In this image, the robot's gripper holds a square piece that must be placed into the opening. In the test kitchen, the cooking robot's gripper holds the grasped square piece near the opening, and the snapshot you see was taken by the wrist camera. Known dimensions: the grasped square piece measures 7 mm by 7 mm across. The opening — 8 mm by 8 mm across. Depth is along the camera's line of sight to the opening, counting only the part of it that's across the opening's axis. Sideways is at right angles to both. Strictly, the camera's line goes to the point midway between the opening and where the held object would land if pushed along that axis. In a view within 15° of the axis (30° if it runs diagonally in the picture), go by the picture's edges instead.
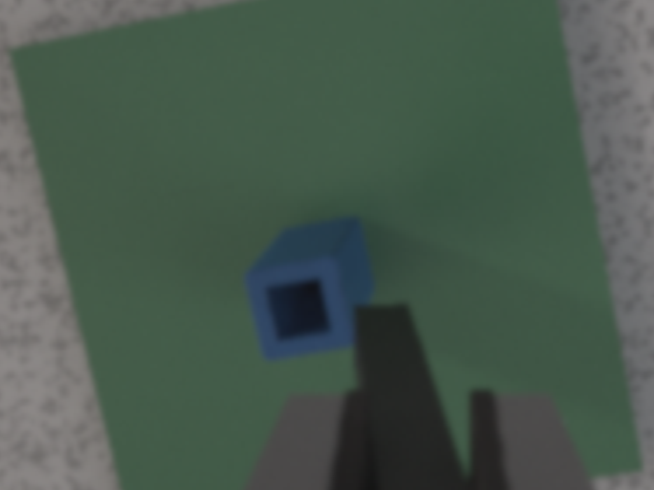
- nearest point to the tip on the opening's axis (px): (277, 344)
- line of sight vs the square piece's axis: 17°

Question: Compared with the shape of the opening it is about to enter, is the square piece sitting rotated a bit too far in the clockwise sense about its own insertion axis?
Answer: Yes

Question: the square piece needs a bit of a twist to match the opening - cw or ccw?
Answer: ccw
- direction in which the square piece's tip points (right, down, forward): [-0.10, -0.11, 0.99]

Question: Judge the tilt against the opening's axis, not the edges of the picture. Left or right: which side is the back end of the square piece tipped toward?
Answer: Right

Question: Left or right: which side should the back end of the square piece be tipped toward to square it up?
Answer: Left
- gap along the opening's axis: 13.9 mm

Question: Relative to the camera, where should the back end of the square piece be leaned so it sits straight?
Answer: Away from the camera

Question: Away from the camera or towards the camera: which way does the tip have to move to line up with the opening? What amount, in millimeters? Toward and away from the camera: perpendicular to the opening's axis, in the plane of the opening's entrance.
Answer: 7.6 mm away
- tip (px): (380, 330)
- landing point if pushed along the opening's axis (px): (392, 296)
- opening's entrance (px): (298, 310)
